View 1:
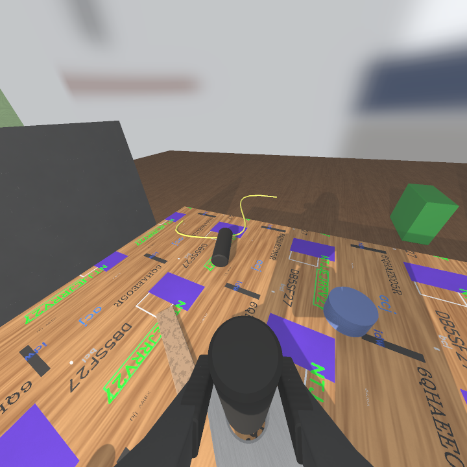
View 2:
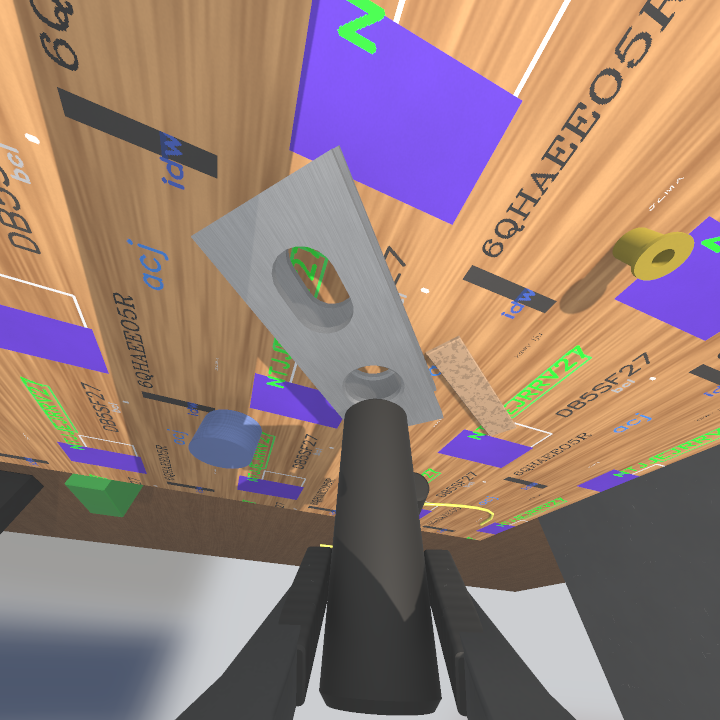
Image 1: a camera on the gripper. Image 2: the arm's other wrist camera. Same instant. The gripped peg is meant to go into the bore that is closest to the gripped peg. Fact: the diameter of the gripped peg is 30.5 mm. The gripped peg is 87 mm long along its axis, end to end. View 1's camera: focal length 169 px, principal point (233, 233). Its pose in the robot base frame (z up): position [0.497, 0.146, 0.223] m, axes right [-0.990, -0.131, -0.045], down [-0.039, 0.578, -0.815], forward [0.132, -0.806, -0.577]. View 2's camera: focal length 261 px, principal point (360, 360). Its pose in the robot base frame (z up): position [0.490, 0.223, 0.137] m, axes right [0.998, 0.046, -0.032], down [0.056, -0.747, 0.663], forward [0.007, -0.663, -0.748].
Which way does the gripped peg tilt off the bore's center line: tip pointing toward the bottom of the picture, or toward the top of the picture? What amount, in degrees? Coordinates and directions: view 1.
0 degrees
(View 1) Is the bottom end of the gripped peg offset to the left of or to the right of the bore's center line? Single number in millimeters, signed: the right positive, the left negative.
-1.0
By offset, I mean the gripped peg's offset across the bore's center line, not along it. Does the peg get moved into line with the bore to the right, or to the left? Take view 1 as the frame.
right
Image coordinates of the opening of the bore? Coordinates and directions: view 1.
(246, 408)
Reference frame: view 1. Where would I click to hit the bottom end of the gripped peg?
(245, 401)
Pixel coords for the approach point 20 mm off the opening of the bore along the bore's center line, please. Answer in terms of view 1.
(247, 401)
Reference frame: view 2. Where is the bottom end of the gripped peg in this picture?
(375, 416)
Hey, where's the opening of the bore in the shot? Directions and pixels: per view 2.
(373, 388)
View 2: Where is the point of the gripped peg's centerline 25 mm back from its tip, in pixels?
(376, 464)
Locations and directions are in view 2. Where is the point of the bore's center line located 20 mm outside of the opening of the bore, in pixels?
(373, 418)
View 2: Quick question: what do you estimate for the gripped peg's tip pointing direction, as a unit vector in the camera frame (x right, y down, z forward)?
[0.03, -0.66, 0.75]
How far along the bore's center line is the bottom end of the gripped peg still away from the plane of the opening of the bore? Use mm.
18.0 mm
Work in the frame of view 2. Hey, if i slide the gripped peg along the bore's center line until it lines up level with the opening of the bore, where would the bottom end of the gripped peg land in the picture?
(375, 388)
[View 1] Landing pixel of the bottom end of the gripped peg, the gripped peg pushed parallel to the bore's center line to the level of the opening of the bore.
(245, 407)
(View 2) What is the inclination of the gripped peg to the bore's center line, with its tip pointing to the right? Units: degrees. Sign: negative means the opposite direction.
0
